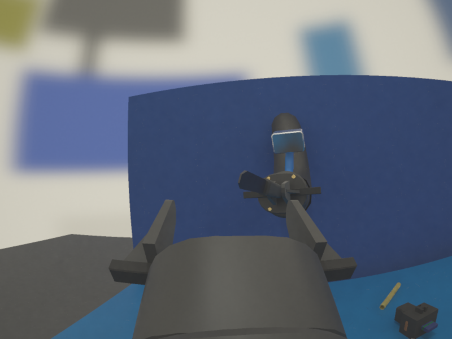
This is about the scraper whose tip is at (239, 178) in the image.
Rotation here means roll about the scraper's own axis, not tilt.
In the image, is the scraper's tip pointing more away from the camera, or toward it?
Toward
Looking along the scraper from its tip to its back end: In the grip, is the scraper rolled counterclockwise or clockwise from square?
Clockwise
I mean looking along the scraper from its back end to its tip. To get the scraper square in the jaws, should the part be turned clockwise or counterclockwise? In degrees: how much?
18 degrees clockwise
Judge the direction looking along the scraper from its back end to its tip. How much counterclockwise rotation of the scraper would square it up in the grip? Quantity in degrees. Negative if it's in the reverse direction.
-18
